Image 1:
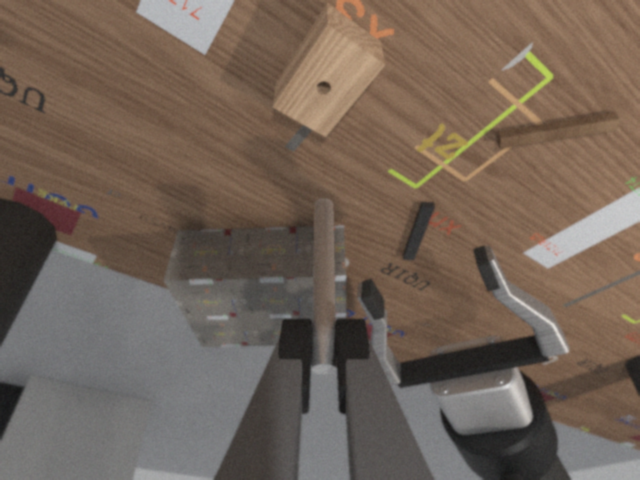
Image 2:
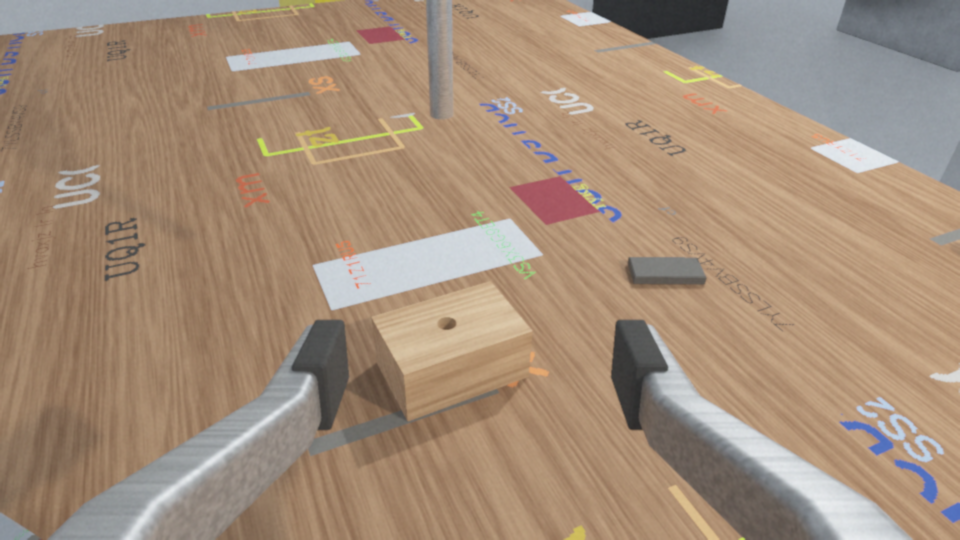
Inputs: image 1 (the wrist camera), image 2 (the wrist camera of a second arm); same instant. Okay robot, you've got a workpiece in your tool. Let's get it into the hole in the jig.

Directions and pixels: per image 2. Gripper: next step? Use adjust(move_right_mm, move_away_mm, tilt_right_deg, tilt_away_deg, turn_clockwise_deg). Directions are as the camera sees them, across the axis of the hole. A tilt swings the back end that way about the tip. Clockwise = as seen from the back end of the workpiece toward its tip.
adjust(0.0, 0.0, 0, 0, 0)
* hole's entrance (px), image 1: (323, 88)
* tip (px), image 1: (323, 204)
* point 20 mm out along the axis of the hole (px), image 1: (323, 109)
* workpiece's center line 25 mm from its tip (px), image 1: (323, 254)
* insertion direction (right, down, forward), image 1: [0.00, -0.77, 0.64]
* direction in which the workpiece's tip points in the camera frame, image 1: [0.00, -0.77, 0.64]
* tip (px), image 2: (441, 114)
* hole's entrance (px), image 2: (446, 323)
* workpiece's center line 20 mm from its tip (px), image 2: (440, 50)
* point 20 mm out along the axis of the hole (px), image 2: (445, 283)
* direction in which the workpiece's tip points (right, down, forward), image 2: [-0.01, 0.80, 0.60]
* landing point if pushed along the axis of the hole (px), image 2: (446, 323)
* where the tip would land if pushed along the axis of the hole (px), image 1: (323, 87)
